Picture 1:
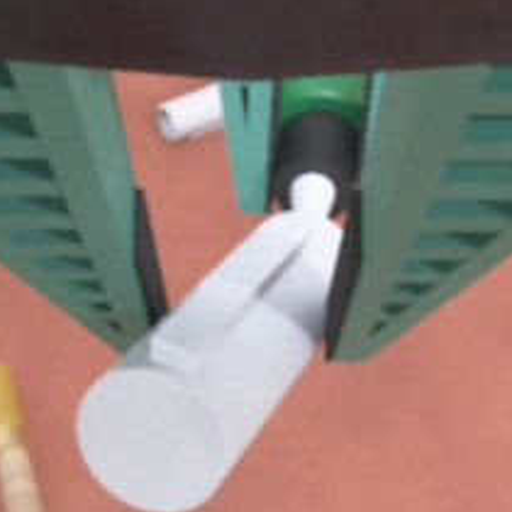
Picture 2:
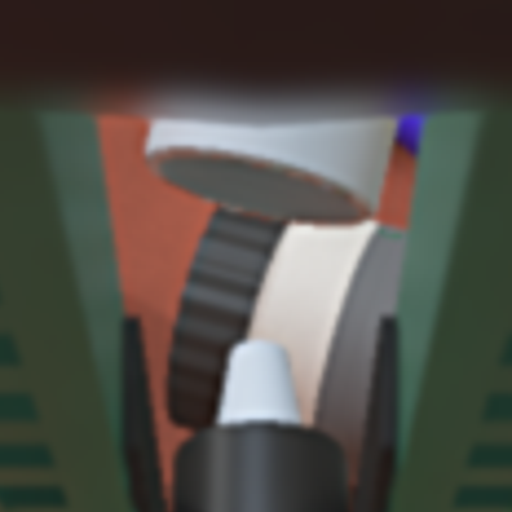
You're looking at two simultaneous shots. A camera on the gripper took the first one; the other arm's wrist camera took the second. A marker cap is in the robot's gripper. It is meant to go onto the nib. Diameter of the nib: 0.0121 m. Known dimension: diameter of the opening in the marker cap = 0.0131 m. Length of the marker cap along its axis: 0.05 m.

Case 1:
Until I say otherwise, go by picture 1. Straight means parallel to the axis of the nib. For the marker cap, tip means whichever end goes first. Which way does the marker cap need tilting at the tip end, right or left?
Left

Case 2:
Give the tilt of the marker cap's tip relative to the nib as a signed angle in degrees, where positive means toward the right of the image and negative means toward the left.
+13.8°

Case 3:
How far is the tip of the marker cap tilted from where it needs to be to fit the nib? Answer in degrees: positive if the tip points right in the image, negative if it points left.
+13.8°

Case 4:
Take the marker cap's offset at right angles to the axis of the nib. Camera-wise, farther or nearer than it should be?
Nearer

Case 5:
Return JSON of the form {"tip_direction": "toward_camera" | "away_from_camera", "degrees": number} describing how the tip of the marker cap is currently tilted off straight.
{"tip_direction": "away_from_camera", "degrees": 20.1}

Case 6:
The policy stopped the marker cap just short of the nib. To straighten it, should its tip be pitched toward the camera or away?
Its tip should be pitched toward the camera.

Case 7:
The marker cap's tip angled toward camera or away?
away
